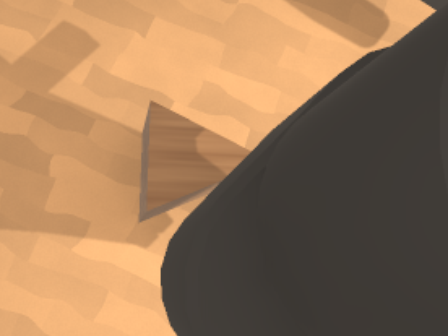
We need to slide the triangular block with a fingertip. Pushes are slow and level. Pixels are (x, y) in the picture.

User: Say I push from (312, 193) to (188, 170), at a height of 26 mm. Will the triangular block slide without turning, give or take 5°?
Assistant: No
